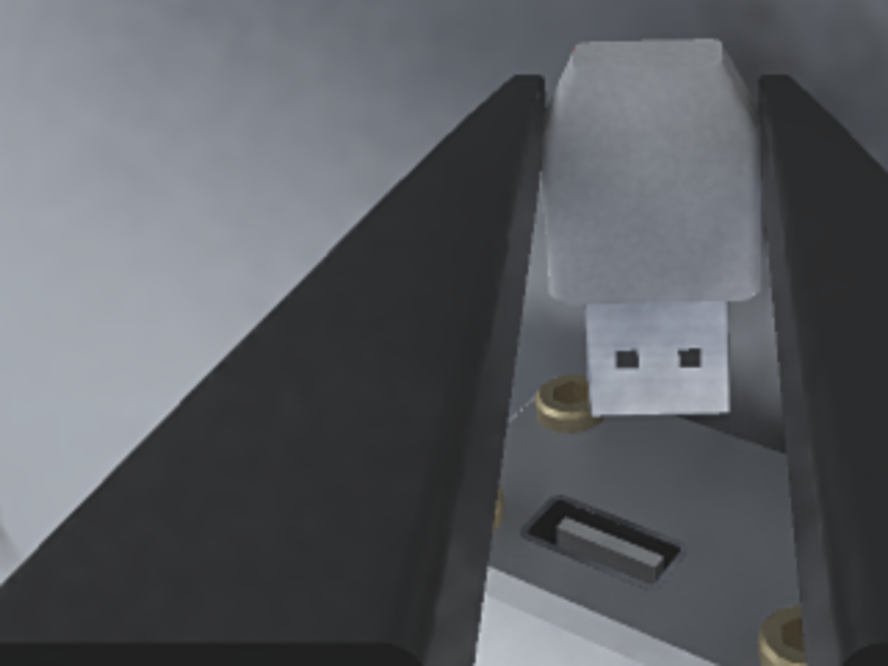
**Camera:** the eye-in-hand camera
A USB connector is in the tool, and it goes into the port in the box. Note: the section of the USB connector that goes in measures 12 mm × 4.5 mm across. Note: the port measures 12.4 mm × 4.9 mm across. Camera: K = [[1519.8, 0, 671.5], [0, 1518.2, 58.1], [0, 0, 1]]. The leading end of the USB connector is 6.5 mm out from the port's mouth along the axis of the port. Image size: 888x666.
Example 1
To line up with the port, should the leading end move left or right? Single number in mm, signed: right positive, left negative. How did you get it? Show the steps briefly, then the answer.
Leading end at (660, 401), port at (603, 541)
Gap along the axis ≈ 6.5 mm
Pushed straight in, it lands at (661, 461)
Its miss has a component of 60.3 px right
Scale that way ≈ 11.73 px/mm
Offset = 60.3 / 11.73 = 5.1 mm
Answer: -5.1
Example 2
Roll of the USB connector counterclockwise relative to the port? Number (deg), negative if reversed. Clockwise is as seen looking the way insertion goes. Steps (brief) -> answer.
Across its leading end, its midline runs from (591, 402) to (730, 399)
Matched to the port, that would run from (602, 383) to (721, 419)
So it's rolled about 30° counterclockwise
Answer: 30
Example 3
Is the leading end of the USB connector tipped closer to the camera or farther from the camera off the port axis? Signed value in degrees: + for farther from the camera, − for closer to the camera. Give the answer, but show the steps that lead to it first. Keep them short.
If it were straight, the USB connector would be seen about 53° from end-on
It's seen about 56° from end-on
Its rear end leans 56 - 53 = 3° farther from the camera, so its leading end points closer to the camera
Answer: -3
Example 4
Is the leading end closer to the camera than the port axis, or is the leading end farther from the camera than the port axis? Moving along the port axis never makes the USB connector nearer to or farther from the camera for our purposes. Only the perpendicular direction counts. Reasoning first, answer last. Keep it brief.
Leading end at (660, 401), port at (603, 541)
Gap along the axis ≈ 6.5 mm
Pushed straight in, it lands at (661, 461)
Its miss has a component of 77.1 px farther from the camera
Scale that way ≈ 7.91 px/mm
Offset = 77.1 / 7.91 = 9.7 mm
Answer: farther
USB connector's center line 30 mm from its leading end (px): (649, 80)
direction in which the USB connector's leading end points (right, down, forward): [0.03, 0.93, 0.36]
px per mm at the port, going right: 12.2
